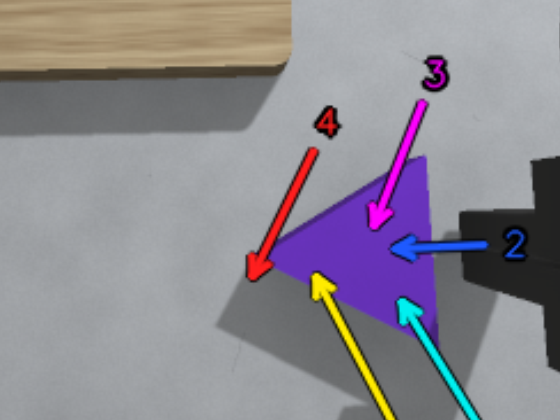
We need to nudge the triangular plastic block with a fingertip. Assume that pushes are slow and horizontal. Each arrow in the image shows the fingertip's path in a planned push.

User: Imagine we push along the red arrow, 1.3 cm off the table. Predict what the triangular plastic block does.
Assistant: It slides, and turns counterclockwise by about 25° (seen from above).
